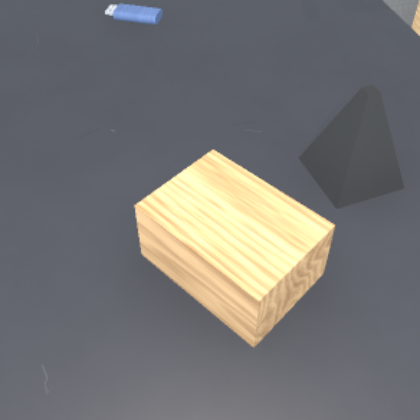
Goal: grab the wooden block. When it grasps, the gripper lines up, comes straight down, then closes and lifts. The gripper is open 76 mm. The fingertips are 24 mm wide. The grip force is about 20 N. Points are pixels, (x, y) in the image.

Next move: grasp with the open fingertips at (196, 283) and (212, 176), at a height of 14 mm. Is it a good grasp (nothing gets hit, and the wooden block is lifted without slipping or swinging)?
No.
